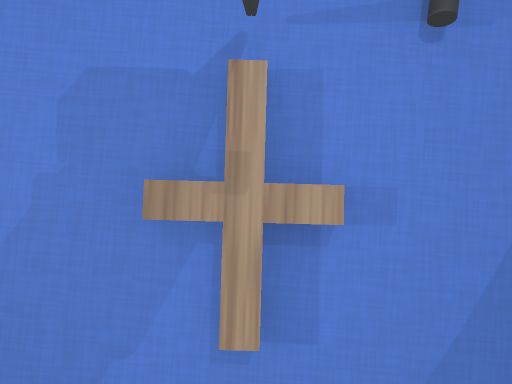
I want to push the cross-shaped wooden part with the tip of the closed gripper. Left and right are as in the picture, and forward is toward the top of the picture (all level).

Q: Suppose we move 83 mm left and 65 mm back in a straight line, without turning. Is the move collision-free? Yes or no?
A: Yes
